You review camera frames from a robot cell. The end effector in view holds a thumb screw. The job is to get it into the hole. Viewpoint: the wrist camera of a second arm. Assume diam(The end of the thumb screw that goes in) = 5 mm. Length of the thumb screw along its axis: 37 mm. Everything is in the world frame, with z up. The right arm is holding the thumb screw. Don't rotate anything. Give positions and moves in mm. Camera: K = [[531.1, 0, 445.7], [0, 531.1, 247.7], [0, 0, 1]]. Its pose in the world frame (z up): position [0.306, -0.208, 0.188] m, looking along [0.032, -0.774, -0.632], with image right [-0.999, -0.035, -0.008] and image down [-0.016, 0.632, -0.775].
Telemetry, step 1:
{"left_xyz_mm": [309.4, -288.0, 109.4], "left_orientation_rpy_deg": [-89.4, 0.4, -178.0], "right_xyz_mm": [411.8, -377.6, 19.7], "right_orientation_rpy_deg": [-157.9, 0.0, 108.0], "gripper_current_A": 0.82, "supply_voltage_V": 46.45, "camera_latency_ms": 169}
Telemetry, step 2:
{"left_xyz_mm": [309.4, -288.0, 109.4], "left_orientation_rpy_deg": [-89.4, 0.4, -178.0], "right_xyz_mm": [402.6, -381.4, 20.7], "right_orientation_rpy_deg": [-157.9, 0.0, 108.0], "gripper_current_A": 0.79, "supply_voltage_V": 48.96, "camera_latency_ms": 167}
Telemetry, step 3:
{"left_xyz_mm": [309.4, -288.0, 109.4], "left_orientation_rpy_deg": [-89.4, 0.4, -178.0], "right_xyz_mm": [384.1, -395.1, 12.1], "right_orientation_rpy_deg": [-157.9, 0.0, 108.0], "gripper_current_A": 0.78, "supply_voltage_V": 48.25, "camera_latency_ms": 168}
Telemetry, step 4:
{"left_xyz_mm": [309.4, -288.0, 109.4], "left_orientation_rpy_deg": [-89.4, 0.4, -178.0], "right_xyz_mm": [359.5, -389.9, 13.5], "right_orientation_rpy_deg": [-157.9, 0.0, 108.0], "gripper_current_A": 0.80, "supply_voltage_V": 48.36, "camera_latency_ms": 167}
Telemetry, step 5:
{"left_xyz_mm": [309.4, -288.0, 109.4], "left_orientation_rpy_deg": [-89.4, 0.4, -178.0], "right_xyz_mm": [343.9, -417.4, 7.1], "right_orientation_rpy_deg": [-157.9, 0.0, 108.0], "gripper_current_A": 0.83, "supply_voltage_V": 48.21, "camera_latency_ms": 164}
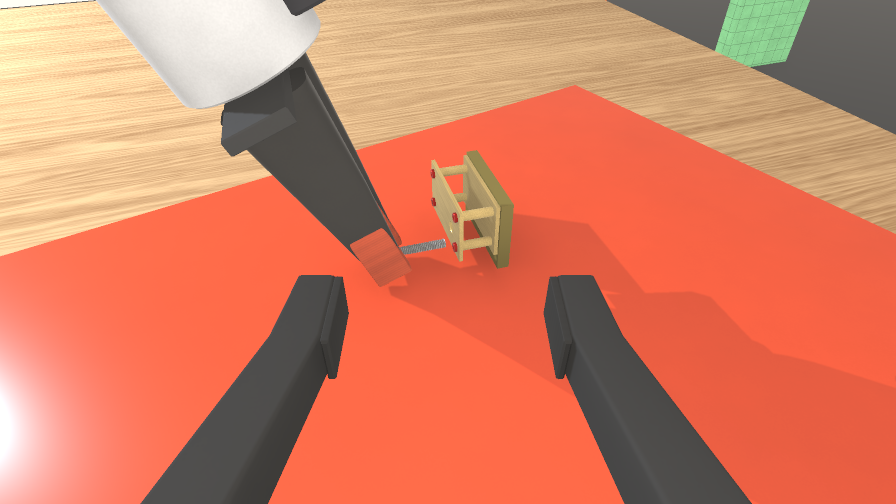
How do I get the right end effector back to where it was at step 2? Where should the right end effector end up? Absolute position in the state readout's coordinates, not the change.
[402.6, -381.4, 20.7]
